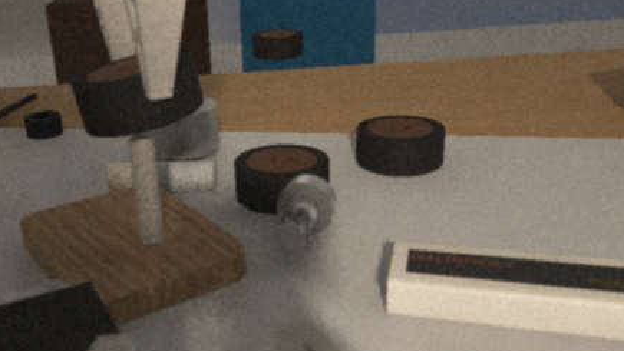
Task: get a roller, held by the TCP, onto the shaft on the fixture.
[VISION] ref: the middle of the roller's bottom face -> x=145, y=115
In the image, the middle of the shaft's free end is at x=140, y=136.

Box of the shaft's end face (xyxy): [131, 133, 149, 139]
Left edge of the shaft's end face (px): x=131, y=137
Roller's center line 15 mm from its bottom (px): x=133, y=74
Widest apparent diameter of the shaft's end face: 18 px
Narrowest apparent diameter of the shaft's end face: 6 px
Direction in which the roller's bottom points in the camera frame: [0.22, 0.90, 0.37]
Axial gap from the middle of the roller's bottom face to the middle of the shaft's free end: 7.1 mm
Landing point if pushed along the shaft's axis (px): x=147, y=135
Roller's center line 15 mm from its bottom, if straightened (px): x=140, y=73
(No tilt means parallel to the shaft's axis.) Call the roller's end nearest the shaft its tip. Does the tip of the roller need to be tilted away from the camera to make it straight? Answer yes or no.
yes
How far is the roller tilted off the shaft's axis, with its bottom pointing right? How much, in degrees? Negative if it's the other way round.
9
